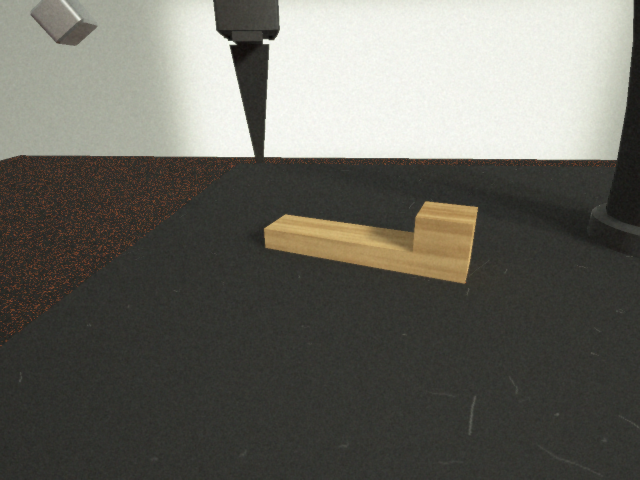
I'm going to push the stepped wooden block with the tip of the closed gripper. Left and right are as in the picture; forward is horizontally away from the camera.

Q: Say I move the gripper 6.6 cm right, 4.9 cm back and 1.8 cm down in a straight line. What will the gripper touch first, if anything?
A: Nothing
